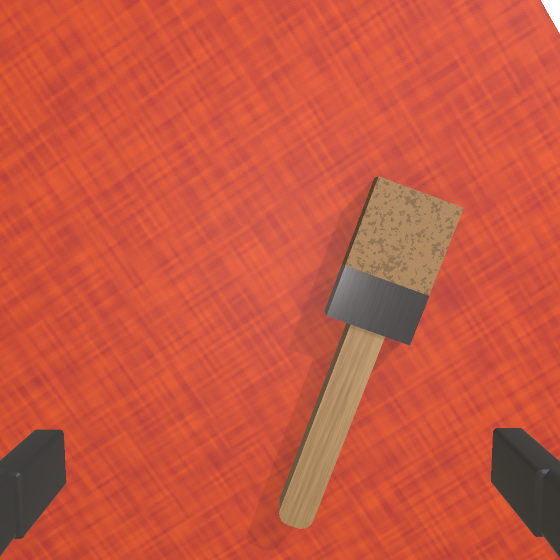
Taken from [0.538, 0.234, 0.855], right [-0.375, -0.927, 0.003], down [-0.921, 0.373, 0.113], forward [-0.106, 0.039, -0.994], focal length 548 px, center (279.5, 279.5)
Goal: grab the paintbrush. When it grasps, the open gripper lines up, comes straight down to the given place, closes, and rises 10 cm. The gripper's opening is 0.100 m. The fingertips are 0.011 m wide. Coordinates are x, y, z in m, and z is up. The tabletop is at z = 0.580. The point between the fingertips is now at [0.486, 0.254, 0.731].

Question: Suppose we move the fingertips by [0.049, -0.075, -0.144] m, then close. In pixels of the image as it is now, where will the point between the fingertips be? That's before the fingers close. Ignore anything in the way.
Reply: [384, 180]

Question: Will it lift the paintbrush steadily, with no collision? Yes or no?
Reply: No

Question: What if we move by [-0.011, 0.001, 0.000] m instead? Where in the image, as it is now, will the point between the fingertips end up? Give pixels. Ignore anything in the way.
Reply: [290, 500]

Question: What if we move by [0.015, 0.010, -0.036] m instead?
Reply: [228, 373]

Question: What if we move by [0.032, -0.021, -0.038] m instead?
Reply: [303, 277]

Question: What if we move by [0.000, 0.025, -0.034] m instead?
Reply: [200, 437]

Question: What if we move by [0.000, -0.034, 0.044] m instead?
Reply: [484, 502]

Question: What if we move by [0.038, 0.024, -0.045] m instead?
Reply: [161, 312]

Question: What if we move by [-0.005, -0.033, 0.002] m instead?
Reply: [419, 426]

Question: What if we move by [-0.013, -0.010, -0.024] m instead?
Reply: [328, 448]
